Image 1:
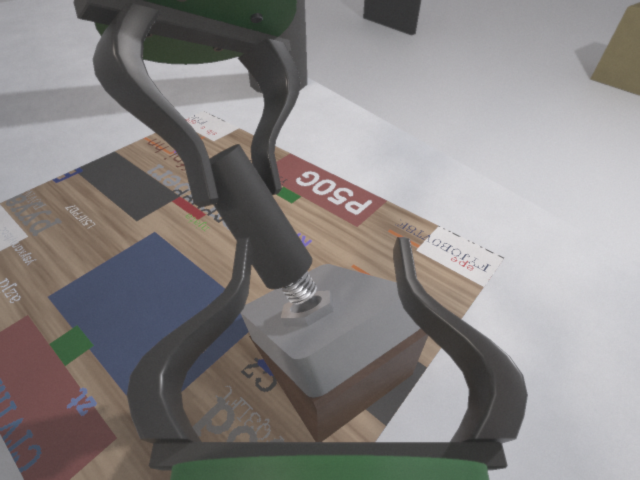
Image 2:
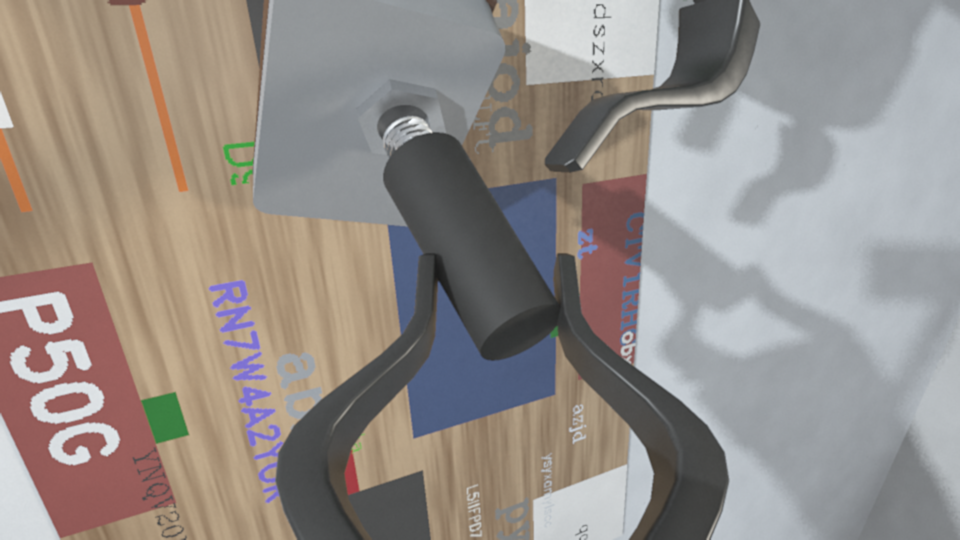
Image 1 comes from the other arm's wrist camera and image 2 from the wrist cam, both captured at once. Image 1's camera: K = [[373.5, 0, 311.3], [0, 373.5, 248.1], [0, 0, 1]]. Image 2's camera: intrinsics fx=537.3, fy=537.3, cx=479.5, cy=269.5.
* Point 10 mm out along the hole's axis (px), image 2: (408, 148)
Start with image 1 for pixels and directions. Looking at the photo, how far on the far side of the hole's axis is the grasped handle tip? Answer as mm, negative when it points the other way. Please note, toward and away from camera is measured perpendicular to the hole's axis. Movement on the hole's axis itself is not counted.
-0.7
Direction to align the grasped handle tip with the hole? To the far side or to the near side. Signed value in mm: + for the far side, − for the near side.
0.7
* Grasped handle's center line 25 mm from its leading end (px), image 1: (278, 255)
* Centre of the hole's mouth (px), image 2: (403, 126)
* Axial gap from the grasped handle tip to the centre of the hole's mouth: 5.6 mm
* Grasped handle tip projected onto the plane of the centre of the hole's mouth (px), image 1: (307, 303)
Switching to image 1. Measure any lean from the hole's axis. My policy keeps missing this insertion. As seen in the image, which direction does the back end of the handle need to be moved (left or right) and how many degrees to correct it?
Right, 10.0 degrees
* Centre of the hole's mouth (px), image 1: (305, 303)
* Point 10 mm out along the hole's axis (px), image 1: (299, 286)
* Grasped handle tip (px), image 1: (303, 294)
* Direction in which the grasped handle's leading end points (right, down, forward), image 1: [0.46, 0.78, 0.42]
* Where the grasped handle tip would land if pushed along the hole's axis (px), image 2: (403, 124)
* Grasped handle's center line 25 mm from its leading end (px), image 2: (437, 189)
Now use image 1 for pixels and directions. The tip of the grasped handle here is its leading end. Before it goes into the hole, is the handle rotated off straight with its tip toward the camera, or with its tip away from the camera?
It's rotated with its tip away from the camera.
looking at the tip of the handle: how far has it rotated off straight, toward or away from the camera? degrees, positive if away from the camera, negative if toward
+9.1°
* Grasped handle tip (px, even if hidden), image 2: (405, 136)
